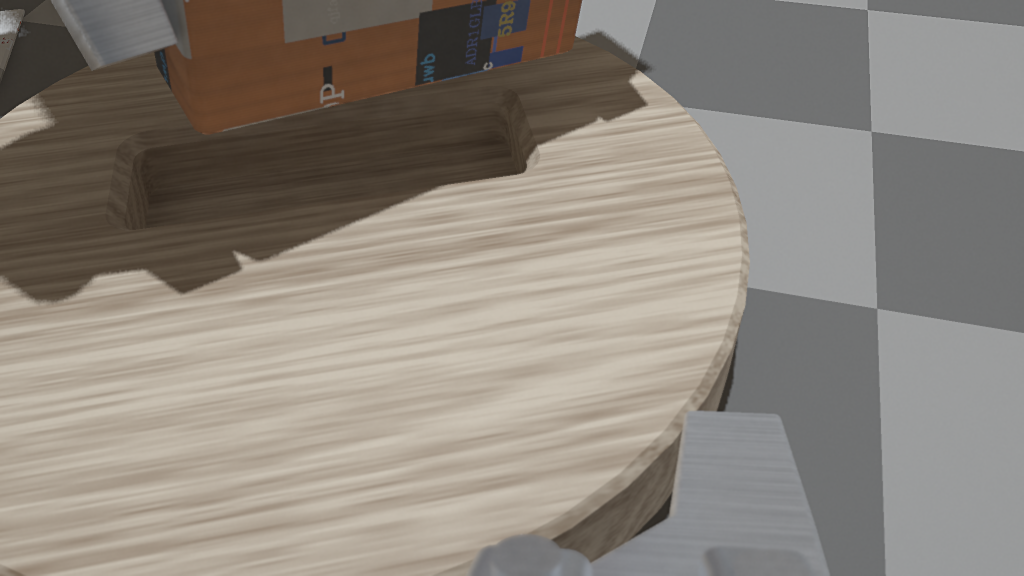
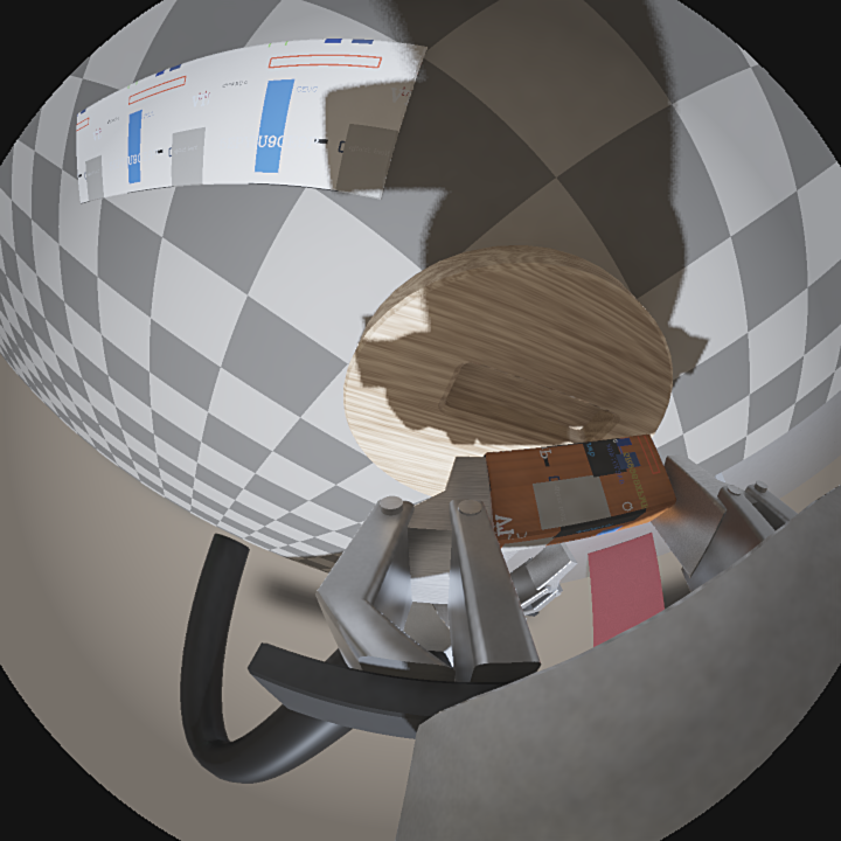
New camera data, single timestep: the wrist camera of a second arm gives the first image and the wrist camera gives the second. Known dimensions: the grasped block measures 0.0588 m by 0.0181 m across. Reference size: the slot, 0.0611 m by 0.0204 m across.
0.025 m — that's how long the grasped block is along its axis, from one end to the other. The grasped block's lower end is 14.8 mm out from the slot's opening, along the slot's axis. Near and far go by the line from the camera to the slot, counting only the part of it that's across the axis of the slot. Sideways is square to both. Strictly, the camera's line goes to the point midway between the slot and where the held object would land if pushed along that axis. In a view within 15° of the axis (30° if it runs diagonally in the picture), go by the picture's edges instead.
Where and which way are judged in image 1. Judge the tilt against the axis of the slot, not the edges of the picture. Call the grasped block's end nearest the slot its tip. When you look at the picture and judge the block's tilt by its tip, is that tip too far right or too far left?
The tip is too far left.

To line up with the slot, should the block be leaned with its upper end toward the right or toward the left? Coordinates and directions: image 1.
Its upper end should be leaned toward the left.

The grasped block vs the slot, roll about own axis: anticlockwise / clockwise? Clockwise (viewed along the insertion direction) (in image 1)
anticlockwise

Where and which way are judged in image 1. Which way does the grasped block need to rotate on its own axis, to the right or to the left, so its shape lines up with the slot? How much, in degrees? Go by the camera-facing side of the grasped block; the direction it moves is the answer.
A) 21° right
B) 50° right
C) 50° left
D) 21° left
D

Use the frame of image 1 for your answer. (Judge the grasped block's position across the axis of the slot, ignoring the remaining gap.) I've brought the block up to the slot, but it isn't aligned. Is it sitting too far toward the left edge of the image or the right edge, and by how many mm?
The right edge, 10.2 mm
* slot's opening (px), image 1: [326, 151]
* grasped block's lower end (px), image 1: [378, 59]
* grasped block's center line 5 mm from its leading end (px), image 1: [379, 29]
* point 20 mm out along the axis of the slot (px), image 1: [301, 37]
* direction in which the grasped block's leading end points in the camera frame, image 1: [-0.13, 0.69, 0.71]
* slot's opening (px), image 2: [537, 414]
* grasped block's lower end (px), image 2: [568, 456]
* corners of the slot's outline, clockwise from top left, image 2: [464, 364], [618, 418], [584, 450], [442, 409]
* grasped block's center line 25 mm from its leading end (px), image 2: [589, 530]
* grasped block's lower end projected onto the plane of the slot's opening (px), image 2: [560, 421]
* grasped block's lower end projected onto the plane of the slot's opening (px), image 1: [390, 142]
